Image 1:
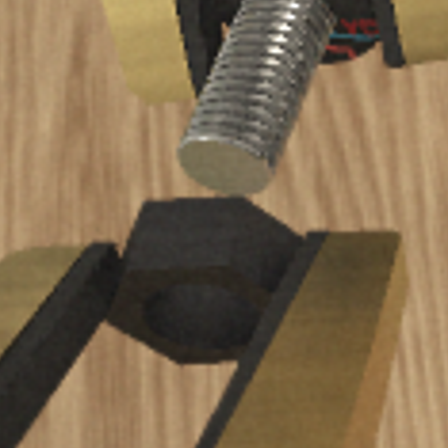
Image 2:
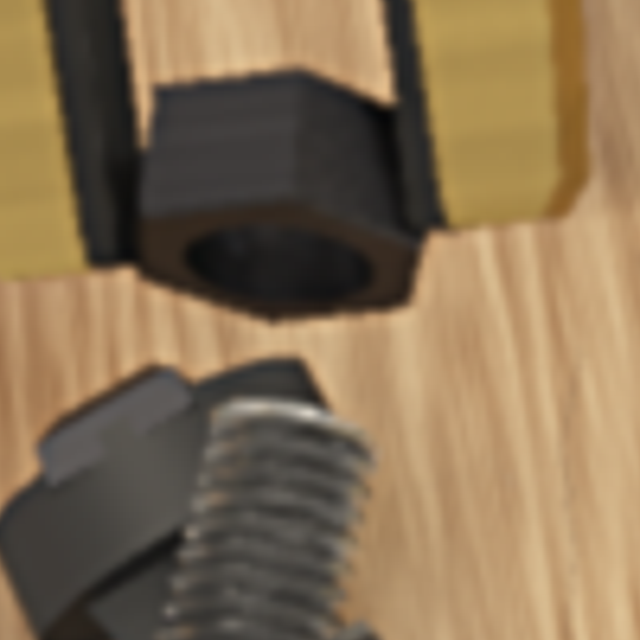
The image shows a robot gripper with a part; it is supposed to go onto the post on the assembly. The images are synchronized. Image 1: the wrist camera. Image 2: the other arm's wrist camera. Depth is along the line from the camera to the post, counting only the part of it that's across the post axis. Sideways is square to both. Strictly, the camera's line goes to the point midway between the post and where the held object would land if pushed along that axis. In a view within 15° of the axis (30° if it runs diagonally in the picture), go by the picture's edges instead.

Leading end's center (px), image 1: [218, 245]
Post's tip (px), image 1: [223, 168]
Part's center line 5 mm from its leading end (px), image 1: [207, 297]
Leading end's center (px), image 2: [279, 266]
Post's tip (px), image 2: [297, 429]
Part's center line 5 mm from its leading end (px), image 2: [287, 171]
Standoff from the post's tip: 8.0 mm
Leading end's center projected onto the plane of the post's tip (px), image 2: [242, 421]
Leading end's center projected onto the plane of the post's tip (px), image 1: [251, 166]
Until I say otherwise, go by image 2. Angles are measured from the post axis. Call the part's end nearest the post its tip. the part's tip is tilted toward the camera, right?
yes
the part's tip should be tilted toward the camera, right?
no
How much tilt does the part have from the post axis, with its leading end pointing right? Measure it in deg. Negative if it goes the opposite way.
+8
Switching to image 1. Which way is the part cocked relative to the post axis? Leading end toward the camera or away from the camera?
Away
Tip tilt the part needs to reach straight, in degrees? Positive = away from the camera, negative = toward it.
-5°
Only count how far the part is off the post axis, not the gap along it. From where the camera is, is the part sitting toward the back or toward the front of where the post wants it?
front
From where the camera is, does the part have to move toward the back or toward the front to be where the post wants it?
back
